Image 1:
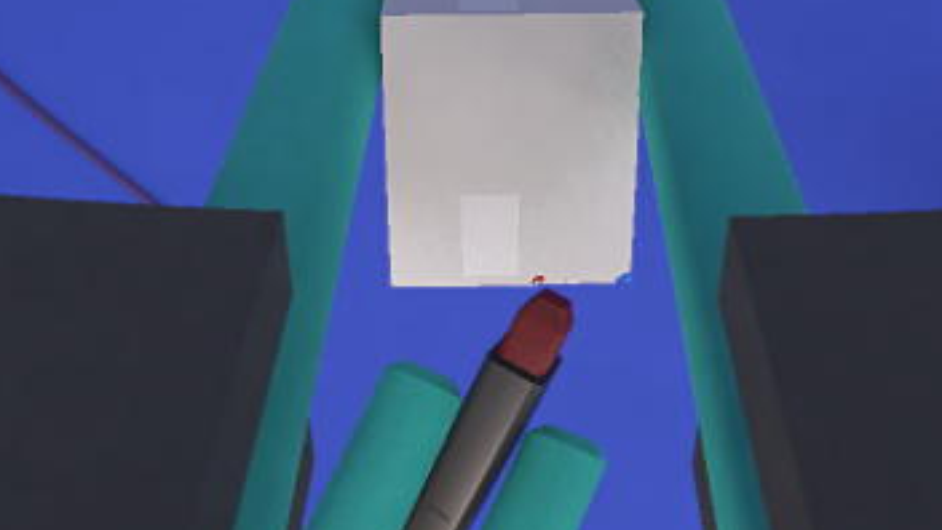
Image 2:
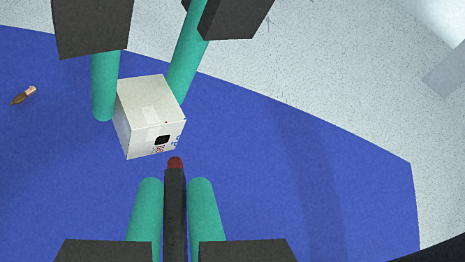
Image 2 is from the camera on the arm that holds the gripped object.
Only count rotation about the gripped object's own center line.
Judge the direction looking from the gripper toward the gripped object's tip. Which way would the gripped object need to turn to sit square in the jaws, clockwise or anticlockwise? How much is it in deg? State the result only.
11° clockwise
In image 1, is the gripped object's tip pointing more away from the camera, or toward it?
toward
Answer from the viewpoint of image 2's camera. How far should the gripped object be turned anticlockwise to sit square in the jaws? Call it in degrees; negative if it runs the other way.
-11
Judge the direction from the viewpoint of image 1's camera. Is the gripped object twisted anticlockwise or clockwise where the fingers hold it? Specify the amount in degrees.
11° clockwise
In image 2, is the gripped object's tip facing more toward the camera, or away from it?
away
